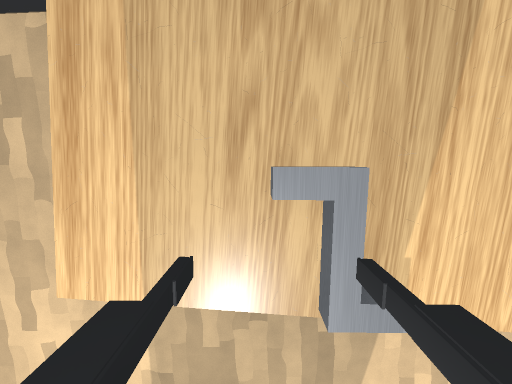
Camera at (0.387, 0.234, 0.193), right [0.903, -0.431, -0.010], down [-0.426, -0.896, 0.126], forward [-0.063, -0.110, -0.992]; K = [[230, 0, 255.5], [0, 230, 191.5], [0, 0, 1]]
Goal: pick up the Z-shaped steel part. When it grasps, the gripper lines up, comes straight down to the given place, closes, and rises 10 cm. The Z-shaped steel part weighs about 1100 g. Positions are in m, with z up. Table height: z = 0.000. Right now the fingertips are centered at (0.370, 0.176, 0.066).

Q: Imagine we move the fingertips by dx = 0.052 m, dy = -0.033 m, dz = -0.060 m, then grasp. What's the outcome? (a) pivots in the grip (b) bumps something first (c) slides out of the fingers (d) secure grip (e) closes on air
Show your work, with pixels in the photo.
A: Open fingertips: (286, 243) and (398, 244)
Their height above the table: 0.006 m
Way in: clear.
The fingers overlap it by 0.022 m from their tips.
Width at the pads: 0.023 m
Once gripped, the pads press on it head-on.
Weight: about 1100 g
Center of mass: (341, 246), 0.001 m horizontally from the middle of where it's gripped
The pads can hold that.
Answer: d
